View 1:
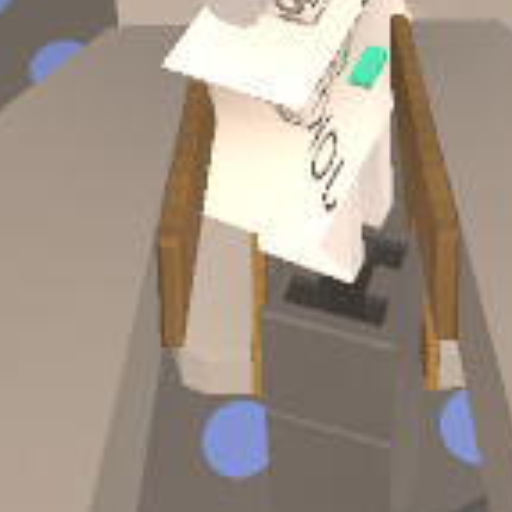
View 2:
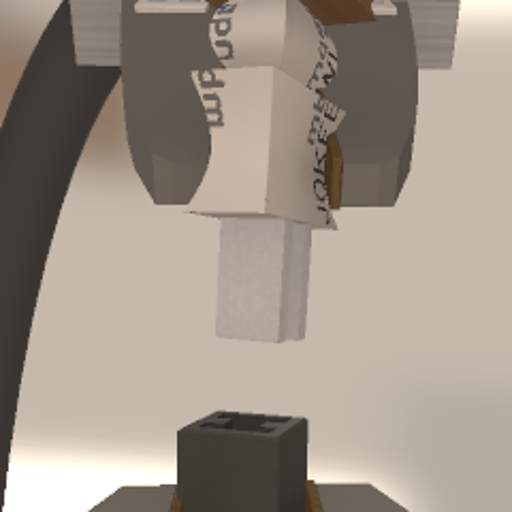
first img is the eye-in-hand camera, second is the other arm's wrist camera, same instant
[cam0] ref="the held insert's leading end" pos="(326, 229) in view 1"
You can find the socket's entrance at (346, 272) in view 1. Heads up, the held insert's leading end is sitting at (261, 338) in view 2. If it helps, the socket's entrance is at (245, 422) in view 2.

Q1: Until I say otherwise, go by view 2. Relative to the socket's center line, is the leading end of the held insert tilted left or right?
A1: Left

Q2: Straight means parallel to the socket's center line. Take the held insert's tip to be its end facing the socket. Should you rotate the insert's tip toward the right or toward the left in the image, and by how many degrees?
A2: Toward the right, 2°

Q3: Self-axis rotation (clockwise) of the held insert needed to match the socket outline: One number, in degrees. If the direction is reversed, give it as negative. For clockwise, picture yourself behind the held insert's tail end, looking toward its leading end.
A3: -7

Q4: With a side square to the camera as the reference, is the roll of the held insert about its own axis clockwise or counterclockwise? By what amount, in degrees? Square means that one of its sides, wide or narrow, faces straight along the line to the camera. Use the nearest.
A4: 25 degrees clockwise

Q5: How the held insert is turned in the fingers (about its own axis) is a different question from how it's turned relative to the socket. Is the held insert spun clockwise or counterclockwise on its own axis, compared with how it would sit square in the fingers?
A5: Clockwise

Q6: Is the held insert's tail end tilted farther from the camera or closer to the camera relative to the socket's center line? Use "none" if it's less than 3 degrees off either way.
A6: none

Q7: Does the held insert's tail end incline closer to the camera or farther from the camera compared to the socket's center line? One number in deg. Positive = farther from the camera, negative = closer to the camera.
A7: 1

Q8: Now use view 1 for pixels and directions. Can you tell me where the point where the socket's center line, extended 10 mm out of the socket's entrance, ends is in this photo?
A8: (346, 209)

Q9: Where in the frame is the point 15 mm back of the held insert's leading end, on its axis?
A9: (318, 125)

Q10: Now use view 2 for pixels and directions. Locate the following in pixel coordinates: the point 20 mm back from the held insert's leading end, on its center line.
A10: (269, 194)

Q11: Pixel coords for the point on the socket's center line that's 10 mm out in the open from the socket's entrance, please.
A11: (246, 351)

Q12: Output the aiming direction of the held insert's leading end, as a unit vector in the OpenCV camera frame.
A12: [-0.06, 0.99, 0.14]

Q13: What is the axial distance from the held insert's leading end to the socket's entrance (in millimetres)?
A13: 11.4

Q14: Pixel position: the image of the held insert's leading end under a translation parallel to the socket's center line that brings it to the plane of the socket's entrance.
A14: (259, 417)

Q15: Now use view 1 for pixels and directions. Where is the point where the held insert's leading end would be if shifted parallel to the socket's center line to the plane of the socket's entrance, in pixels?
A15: (328, 301)
